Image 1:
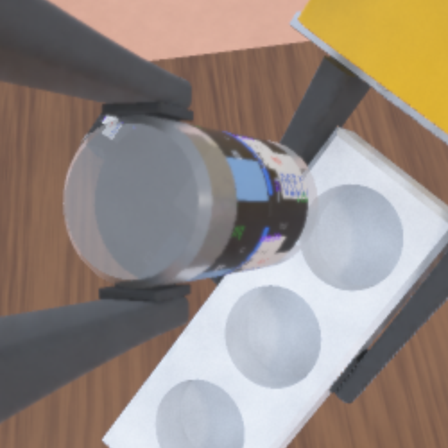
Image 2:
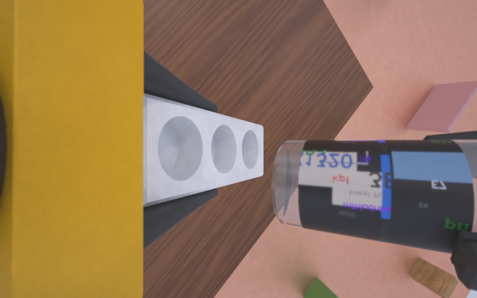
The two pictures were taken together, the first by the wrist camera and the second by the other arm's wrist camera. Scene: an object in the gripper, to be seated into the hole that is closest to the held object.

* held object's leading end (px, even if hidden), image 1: [260, 203]
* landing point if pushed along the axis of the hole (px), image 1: [322, 205]
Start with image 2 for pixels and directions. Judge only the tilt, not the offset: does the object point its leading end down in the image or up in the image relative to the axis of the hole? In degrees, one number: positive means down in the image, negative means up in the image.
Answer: -1
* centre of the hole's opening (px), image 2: [183, 148]
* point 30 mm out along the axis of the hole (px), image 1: [325, 240]
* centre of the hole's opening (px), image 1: [350, 237]
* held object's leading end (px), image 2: [283, 181]
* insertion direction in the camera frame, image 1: [0.38, 0.02, 0.93]
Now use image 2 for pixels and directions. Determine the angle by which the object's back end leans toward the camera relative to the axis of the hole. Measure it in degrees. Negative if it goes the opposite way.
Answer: -1
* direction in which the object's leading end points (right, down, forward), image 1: [0.40, 0.01, 0.91]
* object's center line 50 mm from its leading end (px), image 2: [426, 193]
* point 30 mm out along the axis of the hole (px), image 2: [227, 148]
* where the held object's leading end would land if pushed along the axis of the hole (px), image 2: [180, 174]
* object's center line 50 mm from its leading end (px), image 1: [174, 202]
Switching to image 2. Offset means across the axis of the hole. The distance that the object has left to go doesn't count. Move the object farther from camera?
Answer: Yes
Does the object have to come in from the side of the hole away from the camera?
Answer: No
